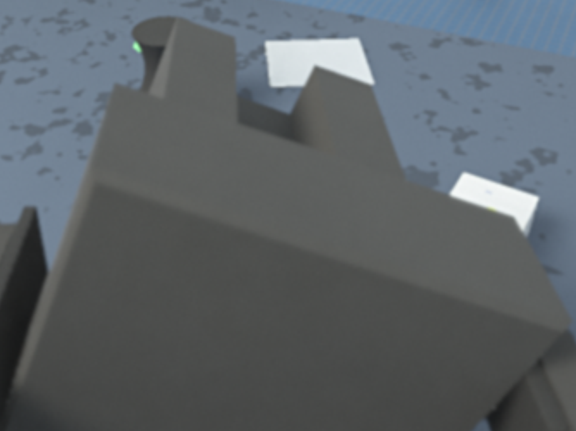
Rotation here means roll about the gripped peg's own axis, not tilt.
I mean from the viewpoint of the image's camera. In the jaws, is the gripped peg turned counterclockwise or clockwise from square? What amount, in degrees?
clockwise, 22°
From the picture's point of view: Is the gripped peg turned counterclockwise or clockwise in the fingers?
clockwise
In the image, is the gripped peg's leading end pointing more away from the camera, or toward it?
away
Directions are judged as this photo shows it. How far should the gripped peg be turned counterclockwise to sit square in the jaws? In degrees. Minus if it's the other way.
22
